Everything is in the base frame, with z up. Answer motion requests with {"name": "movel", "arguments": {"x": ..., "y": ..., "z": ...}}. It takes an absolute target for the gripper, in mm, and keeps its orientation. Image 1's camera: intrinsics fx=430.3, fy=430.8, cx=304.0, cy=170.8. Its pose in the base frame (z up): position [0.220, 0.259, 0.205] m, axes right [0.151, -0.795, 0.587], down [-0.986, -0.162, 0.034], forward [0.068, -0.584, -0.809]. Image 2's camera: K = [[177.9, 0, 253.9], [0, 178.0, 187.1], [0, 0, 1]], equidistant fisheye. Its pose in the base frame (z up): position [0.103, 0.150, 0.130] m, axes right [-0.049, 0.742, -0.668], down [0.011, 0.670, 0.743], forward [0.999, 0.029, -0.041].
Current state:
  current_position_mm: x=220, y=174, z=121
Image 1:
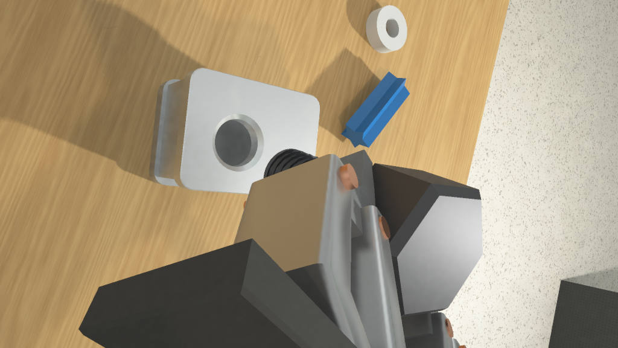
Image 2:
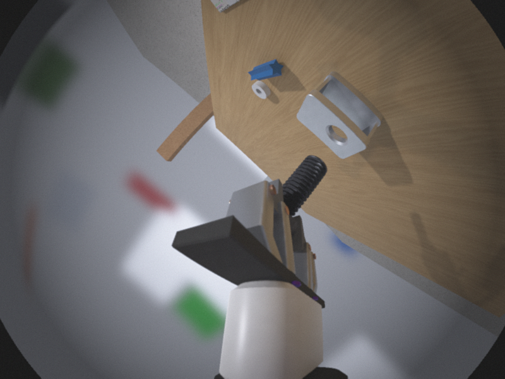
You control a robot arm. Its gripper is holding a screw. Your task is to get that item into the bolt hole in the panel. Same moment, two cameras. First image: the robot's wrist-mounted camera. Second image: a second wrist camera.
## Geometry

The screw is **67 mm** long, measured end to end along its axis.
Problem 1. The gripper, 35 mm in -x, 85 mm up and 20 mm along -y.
{"name": "movel", "arguments": {"x": 185, "y": 154, "z": 206}}
